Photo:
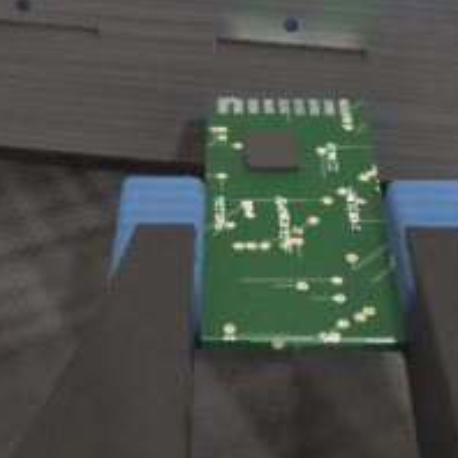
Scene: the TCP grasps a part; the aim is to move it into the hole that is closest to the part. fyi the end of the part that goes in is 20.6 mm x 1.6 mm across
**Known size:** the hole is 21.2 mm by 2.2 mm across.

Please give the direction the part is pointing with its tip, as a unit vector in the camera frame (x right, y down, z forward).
[-0.01, -0.49, 0.87]

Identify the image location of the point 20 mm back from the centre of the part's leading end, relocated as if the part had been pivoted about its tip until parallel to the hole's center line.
(273, 188)

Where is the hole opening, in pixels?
(290, 50)

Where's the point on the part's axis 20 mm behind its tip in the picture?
(292, 190)

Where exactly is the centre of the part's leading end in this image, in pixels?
(285, 103)

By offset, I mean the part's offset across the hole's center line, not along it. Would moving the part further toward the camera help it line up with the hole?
Yes

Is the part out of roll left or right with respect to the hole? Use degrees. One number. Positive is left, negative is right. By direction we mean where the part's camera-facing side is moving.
1

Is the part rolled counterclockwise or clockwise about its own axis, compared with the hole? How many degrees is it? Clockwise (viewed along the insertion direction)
1° counterclockwise

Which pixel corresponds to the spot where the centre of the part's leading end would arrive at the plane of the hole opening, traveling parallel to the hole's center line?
(289, 74)

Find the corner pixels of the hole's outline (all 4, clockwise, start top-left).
(214, 36), (367, 49), (366, 63), (213, 51)

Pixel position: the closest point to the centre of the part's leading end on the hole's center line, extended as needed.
(285, 77)

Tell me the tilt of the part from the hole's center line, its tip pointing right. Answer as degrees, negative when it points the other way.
-7

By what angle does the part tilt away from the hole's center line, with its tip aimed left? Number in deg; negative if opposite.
7
